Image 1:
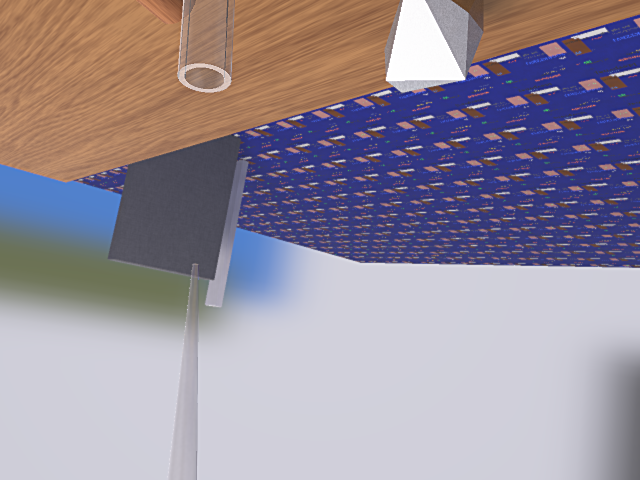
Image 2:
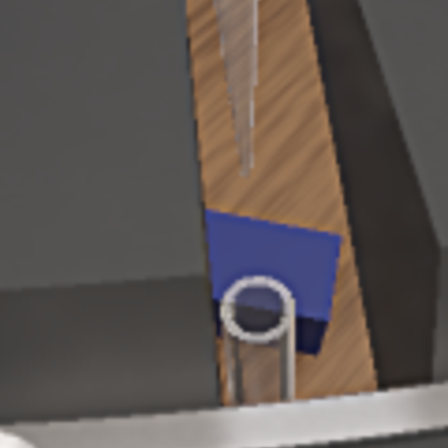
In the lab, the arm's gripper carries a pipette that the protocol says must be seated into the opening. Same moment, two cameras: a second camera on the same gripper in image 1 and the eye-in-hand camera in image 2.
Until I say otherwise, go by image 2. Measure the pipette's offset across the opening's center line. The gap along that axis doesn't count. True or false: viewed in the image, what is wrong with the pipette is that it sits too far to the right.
False

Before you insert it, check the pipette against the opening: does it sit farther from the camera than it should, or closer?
Closer

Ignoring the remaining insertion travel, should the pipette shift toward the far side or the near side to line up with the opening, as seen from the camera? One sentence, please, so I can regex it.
It should shift toward the far side.

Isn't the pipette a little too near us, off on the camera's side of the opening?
Yes
